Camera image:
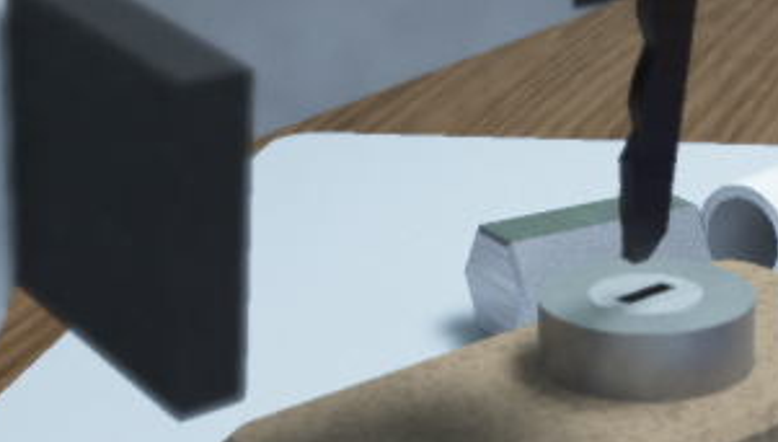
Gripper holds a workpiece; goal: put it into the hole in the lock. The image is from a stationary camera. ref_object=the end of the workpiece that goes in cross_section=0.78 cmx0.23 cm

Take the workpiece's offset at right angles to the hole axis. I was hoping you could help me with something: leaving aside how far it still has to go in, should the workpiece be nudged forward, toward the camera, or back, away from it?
back
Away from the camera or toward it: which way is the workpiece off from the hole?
toward
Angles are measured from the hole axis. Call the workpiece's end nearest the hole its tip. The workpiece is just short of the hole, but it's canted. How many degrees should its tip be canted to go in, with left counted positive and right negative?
-6°
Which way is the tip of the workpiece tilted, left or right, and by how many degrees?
Left, 6 degrees
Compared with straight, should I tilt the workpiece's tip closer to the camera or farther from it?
Closer to the camera.
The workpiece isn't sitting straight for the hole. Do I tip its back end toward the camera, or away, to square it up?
Away
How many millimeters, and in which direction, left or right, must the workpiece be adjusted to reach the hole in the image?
1.3 mm, right
